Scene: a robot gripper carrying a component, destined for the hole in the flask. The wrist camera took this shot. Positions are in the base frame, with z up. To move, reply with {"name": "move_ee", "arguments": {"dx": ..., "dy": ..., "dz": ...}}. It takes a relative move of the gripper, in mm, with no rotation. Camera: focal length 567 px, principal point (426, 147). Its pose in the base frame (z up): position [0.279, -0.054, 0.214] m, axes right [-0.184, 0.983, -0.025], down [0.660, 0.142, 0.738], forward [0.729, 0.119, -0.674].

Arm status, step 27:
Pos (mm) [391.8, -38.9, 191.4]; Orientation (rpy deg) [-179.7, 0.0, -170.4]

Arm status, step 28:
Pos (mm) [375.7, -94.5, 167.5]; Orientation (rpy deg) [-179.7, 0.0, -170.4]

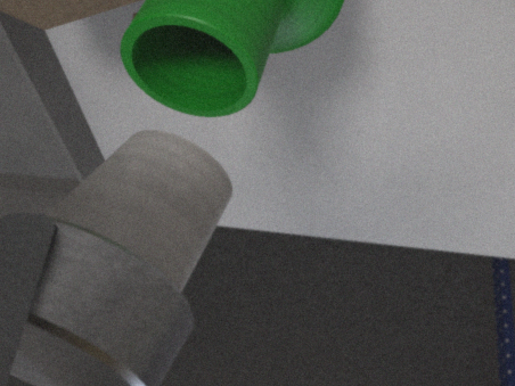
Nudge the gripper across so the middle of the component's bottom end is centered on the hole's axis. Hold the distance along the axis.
{"name": "move_ee", "arguments": {"dx": 1.1, "dy": -7.5, "dz": 0.0}}

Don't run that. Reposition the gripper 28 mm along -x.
{"name": "move_ee", "arguments": {"dx": -28.0, "dy": 0.0, "dz": 0.0}}

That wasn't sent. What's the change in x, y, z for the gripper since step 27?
[-16.1, -55.6, -23.9]
